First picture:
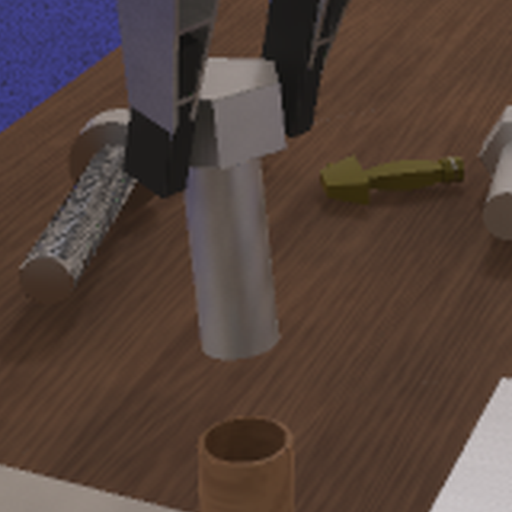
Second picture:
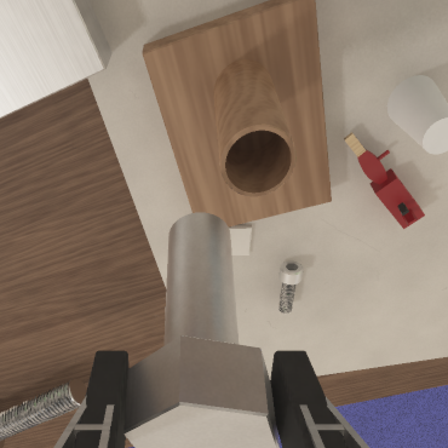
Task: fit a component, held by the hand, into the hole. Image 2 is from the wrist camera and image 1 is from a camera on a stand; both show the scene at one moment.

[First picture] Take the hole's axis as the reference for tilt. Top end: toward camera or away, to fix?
toward
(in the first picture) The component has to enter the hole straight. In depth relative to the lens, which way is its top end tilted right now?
Away from the lens
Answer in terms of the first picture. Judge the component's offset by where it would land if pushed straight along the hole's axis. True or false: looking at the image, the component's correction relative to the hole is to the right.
True
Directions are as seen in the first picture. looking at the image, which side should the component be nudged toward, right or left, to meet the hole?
right
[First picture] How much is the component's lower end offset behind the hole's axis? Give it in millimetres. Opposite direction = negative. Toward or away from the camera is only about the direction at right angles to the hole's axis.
26
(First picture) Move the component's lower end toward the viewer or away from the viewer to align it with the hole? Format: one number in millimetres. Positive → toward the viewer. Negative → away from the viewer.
26
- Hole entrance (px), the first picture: x=245, y=439
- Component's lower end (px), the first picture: x=240, y=342
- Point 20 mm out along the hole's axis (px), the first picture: x=244, y=368
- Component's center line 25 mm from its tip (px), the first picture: x=230, y=251
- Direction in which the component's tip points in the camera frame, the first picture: [0.06, 0.97, 0.24]
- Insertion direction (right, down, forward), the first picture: [-0.03, 0.95, 0.30]
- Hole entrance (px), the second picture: x=258, y=163
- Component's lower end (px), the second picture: x=199, y=237
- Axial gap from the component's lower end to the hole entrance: 13 mm
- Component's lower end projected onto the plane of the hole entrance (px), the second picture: x=198, y=216
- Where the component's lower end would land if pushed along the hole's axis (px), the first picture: x=241, y=386
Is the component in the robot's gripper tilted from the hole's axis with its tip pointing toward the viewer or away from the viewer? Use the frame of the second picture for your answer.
Toward
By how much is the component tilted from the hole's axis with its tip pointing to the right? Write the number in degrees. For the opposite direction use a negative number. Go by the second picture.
1
